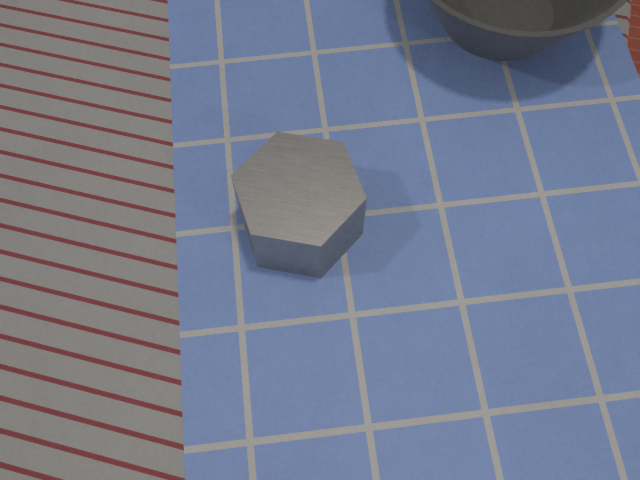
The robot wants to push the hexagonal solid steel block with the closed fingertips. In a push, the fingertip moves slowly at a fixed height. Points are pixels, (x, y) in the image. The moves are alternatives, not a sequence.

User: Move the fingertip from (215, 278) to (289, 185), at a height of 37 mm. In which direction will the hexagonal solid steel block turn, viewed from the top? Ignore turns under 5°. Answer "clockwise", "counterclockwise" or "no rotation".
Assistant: clockwise

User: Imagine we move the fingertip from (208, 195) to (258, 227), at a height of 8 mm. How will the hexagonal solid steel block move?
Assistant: It slides, and turns counterclockwise by about 15° (seen from above).

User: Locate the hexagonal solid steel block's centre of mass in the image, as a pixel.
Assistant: (299, 205)

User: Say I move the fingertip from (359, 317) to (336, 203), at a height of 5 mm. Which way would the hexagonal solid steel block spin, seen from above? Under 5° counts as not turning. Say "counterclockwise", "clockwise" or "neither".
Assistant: counterclockwise

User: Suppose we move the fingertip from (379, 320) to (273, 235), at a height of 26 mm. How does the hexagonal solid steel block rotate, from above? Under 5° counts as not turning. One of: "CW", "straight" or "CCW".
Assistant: CW

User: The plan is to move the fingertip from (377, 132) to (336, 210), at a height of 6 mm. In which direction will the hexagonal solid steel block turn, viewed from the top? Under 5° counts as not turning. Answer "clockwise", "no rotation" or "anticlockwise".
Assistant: clockwise
